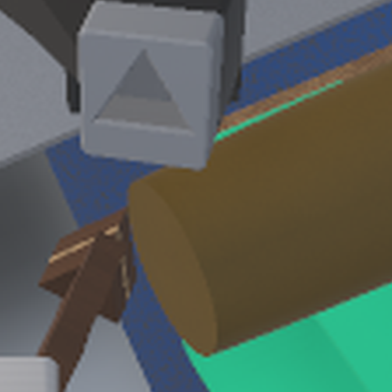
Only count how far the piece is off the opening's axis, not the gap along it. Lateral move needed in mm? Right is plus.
-2.4 mm

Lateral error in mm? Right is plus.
2.4 mm

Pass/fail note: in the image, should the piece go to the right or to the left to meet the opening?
To the left

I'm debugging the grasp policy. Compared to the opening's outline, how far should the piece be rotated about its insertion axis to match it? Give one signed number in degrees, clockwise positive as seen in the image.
-22°

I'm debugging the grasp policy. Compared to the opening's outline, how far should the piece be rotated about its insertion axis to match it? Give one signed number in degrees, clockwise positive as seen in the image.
-22°

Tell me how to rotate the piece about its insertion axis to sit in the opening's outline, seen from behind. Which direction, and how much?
Counterclockwise, 22 degrees
